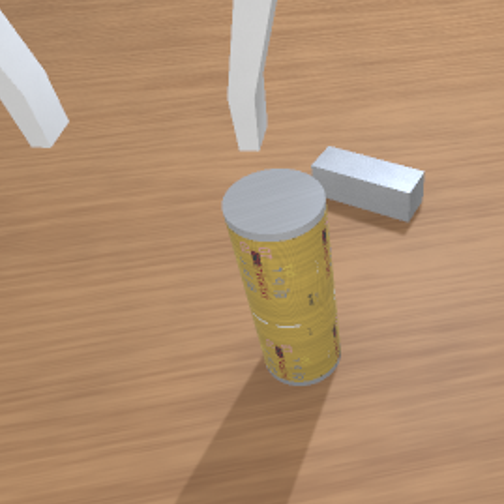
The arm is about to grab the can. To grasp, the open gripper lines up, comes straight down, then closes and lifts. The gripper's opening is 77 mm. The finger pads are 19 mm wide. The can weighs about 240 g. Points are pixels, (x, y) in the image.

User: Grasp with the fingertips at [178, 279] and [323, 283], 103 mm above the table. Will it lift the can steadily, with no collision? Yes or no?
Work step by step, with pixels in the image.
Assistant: Way in: clear.
The fingers overlap it by 31 mm from their tips.
They meet a corner or a slope.
That's too steep for friction to hold.
Answer: No
